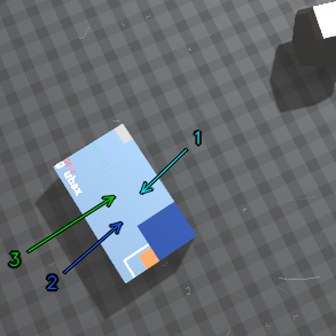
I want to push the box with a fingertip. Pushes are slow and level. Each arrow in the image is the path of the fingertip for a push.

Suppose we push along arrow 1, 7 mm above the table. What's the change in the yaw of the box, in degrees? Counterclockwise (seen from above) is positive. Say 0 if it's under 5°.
0
